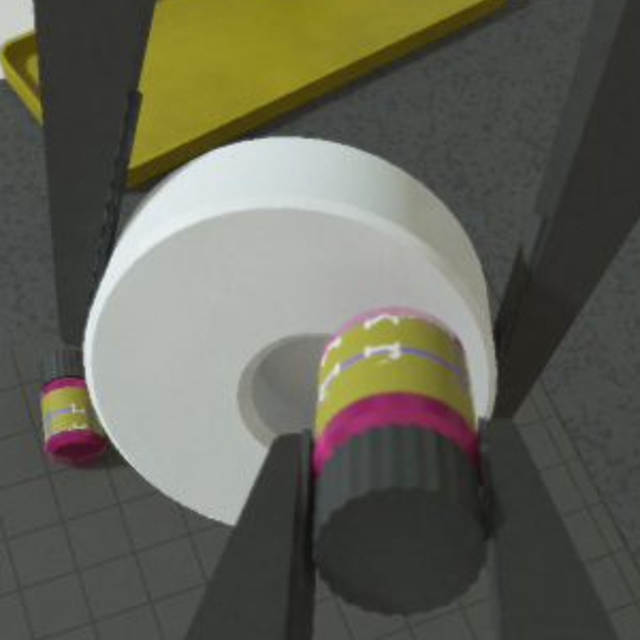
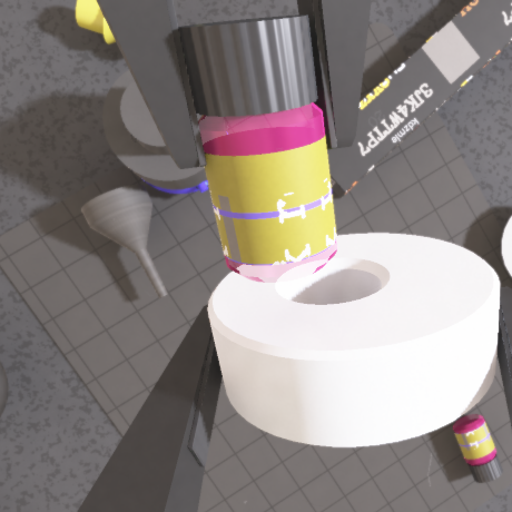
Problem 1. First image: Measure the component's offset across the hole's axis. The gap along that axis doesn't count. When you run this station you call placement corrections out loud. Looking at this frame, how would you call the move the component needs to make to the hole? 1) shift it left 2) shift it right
1
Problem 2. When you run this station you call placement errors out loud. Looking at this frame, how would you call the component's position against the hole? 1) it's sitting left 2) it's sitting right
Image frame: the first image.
2
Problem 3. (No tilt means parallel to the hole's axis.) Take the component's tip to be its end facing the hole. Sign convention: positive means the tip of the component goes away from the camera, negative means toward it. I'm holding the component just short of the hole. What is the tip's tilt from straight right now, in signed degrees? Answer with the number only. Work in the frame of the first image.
2
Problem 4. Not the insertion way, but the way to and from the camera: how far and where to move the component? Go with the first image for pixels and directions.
15.4 mm farther from the camera
